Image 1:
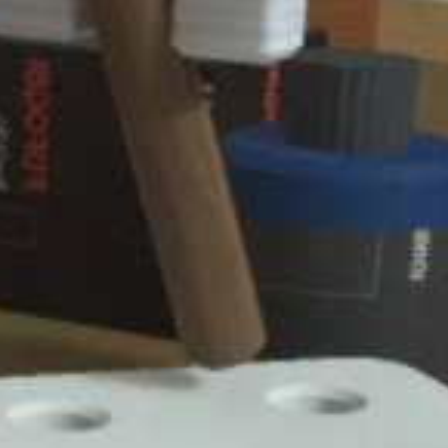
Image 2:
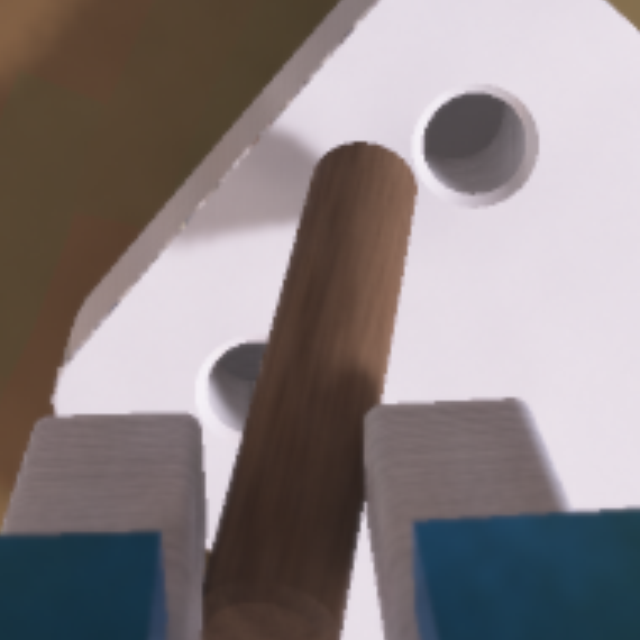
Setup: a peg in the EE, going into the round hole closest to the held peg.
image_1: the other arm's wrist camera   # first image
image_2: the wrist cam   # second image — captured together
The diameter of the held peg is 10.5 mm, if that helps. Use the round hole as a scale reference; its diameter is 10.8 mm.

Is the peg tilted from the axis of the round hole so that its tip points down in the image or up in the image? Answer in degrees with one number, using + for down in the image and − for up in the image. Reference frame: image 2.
-18.5

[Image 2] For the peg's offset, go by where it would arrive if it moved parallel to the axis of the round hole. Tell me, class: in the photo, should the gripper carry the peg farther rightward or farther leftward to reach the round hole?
It should carry it farther rightward.

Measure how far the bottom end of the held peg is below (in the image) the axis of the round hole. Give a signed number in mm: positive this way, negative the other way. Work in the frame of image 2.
2

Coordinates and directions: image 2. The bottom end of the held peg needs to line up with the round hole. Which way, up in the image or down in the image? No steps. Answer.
Up
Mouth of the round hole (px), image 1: (316, 399)
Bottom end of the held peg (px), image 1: (227, 353)
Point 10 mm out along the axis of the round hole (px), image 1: (322, 322)
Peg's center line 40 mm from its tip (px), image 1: (150, 64)
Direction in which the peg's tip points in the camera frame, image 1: [0.28, 0.82, 0.50]
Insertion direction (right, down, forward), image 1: [-0.03, 0.94, 0.35]
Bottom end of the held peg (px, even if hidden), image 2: (365, 181)
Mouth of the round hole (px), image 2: (476, 146)
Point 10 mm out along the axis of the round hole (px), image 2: (489, 169)
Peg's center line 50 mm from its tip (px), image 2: (286, 540)
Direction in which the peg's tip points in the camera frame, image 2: [0.11, -0.54, 0.83]
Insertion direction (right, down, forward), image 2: [-0.07, -0.25, 0.97]
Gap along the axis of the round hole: 5 mm
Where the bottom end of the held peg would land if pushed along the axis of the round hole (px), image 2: (362, 170)
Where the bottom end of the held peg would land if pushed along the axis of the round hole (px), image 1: (225, 387)
